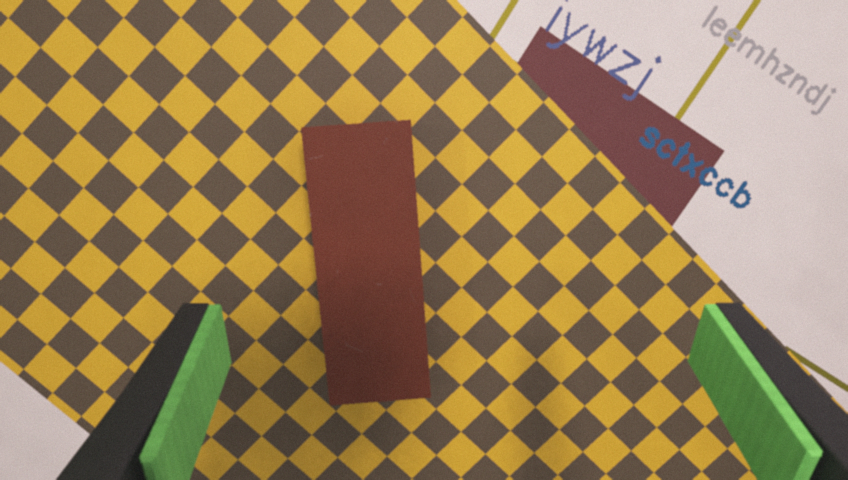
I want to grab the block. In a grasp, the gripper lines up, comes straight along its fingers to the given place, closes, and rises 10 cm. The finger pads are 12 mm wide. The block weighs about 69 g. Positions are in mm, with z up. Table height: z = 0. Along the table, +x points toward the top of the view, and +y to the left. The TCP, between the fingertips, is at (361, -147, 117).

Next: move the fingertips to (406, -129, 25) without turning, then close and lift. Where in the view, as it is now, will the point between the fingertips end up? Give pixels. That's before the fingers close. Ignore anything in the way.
(374, 87)

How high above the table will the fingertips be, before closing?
25 mm

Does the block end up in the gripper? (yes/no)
no

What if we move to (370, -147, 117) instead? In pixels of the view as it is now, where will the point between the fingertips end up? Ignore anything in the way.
(464, 274)

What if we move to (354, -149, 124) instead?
(475, 384)

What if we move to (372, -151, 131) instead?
(498, 284)

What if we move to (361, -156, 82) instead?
(487, 281)

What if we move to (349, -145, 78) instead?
(436, 324)

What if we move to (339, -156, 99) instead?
(497, 403)

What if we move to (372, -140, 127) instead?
(418, 280)

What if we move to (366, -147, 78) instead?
(447, 254)
